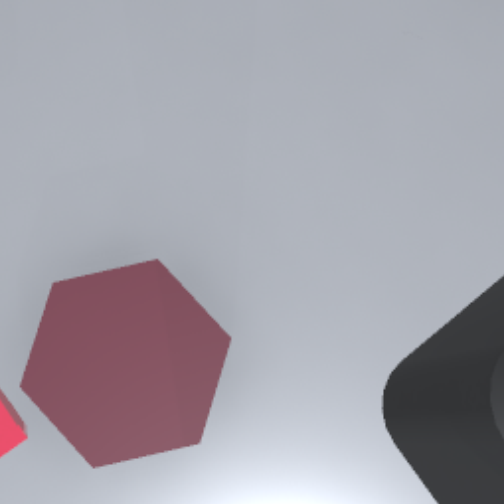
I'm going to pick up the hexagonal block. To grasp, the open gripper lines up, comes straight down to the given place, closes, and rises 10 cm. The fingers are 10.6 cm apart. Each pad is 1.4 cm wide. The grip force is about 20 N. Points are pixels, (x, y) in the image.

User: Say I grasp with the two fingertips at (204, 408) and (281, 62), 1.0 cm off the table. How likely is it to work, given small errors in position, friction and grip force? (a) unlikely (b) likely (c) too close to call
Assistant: a
